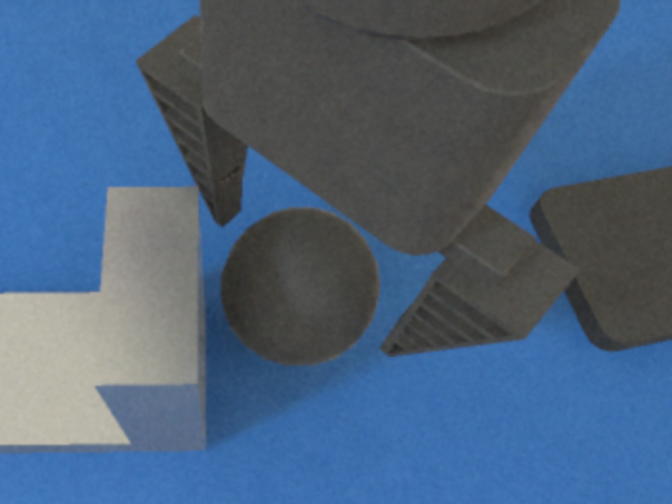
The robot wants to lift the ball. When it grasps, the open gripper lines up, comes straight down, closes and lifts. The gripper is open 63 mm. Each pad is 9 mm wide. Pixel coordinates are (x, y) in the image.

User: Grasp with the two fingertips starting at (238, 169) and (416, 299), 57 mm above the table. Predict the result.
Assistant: The fingers miss it, and close on air.
